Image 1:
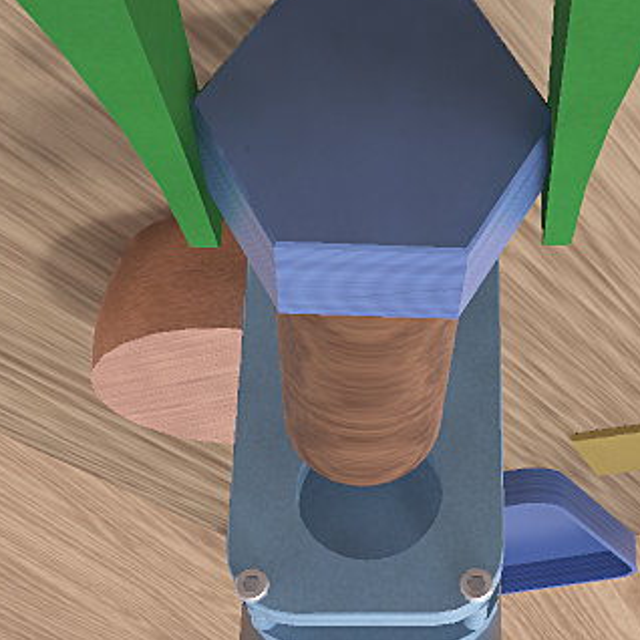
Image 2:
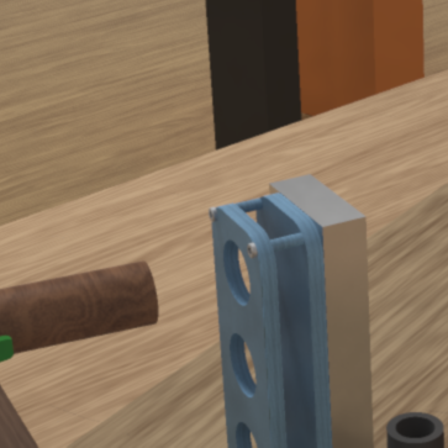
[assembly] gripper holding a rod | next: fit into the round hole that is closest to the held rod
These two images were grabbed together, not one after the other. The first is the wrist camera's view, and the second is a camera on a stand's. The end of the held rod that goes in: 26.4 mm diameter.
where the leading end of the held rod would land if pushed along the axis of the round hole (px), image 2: (235, 270)
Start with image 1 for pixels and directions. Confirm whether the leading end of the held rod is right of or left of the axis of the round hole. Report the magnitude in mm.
right, 0.6 mm
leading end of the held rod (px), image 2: (149, 292)
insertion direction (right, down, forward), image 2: [0.89, -0.19, 0.41]
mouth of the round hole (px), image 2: (236, 272)
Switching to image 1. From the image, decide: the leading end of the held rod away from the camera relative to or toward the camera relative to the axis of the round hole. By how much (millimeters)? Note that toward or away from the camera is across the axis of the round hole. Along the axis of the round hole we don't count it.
toward, 0.8 mm
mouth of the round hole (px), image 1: (369, 489)
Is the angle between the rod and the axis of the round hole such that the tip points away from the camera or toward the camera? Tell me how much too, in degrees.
away, 1°
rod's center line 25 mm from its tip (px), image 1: (365, 348)
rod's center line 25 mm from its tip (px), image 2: (89, 304)
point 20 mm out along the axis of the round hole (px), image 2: (192, 283)
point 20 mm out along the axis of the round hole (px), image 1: (364, 450)
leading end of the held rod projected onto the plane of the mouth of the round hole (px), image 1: (372, 492)
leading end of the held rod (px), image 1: (363, 412)
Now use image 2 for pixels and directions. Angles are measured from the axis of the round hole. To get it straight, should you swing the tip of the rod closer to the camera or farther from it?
farther
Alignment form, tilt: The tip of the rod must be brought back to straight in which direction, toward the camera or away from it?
The tip must be brought back 3° away from the camera.
